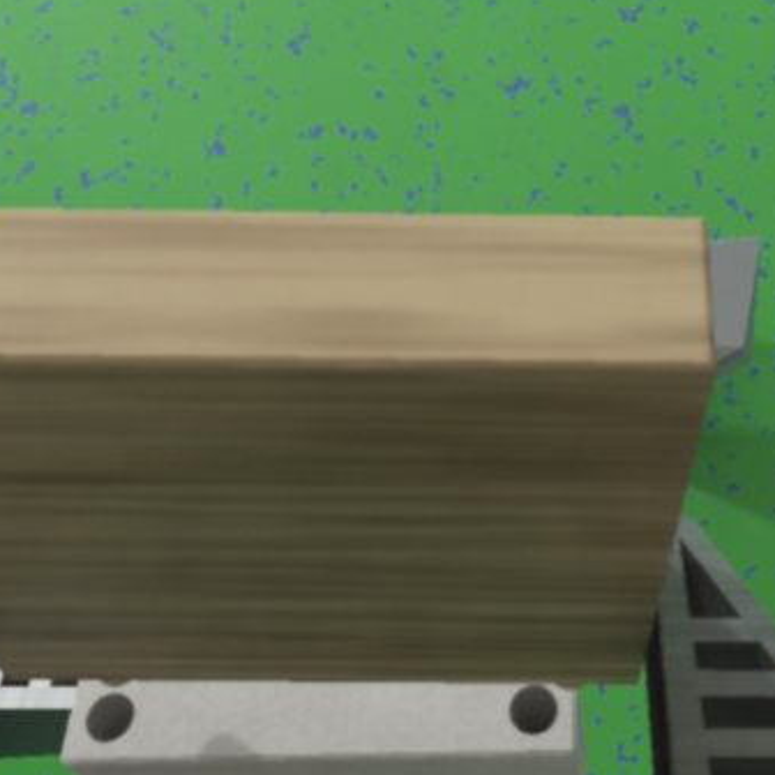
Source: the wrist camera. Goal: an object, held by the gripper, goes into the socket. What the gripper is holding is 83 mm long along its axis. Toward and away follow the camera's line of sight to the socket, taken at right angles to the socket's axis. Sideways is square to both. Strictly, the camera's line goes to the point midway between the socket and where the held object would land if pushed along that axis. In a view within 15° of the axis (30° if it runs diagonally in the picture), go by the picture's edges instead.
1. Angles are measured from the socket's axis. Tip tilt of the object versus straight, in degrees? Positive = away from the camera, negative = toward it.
+9°

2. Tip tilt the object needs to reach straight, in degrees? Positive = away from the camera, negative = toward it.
-9°

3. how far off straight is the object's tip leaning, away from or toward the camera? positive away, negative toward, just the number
+9°

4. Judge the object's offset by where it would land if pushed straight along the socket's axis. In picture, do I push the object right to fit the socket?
No
